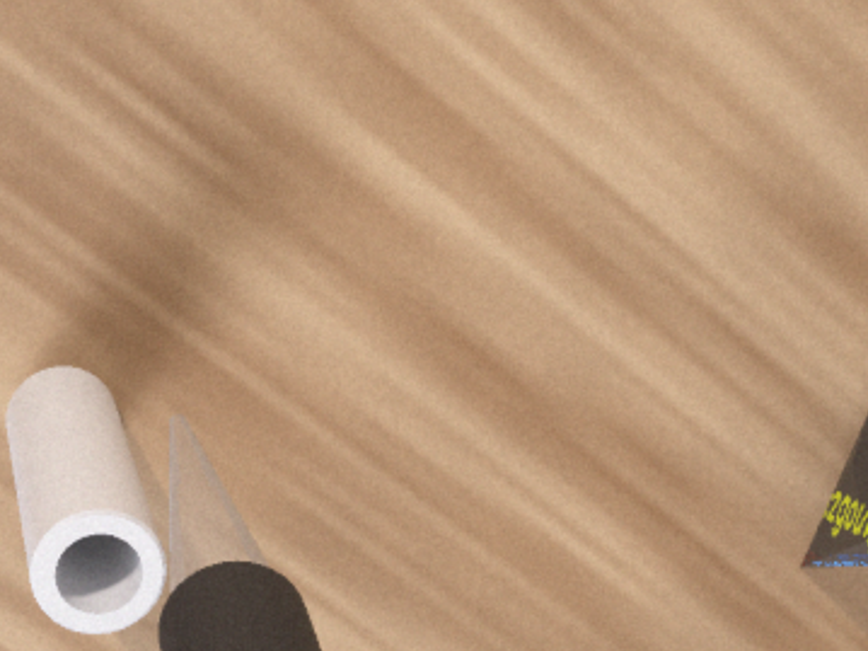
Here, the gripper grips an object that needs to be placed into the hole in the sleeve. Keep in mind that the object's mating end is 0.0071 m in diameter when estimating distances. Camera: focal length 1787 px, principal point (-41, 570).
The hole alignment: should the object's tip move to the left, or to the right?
Left

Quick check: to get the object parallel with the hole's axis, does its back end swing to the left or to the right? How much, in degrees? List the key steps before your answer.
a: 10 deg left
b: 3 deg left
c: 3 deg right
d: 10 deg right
Tip at (177, 423)
30 mm back along its center line: (222, 587)
If it were straight, that would be at (246, 588)
The difference has a component of 23.4 px to the left
At about 16.41 px/mm, that's 23.4 / 16.41 = 1.4 mm
Its back end leans asin(1.4 / 30) = 3° that way, so its tip points to the right
Answer: c

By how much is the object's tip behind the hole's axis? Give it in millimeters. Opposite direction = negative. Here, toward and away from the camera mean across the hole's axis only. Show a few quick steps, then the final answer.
Tip at (177, 423), hole at (98, 574)
Gap along the axis ≈ 19.5 mm
Pushed straight in, it lands at (146, 346)
Its miss has a component of 202.4 px toward the viewer
Scale that way ≈ 10.4 px/mm
Offset = 202.4 / 10.4 = 19.5 mm
Answer: -19.5

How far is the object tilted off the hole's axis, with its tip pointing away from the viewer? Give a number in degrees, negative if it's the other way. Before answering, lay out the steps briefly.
Tip at (177, 423)
30 mm back along its center line: (222, 587)
If it were straight, that would be at (246, 588)
The difference has a component of 7.8 px toward the viewer
At about 14.53 px/mm, that's 7.8 / 14.53 = 0.5 mm
Its back end leans asin(0.5 / 30) = 1° that way, so its tip points away from the viewer
Answer: 1
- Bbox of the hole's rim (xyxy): [54, 533, 142, 614]
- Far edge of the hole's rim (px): (111, 612)
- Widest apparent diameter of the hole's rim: 89 px
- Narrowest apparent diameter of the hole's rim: 79 px
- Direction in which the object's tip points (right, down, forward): [0.02, -0.41, 0.91]
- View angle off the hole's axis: 25 deg
